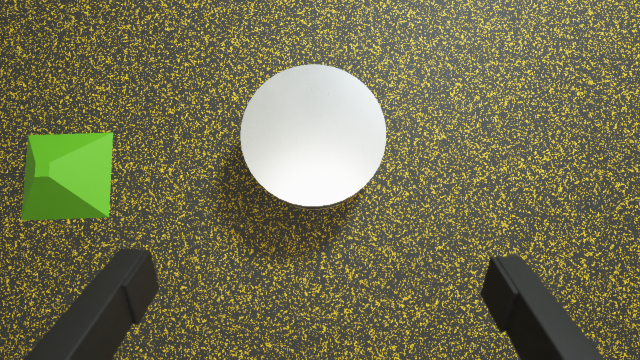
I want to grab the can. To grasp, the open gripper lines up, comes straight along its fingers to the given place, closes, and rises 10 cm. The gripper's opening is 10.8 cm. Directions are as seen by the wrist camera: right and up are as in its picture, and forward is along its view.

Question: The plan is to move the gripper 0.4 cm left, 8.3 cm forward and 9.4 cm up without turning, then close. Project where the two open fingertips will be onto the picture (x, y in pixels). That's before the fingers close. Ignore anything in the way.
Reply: [215, 62] and [411, 66]

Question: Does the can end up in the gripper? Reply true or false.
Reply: false
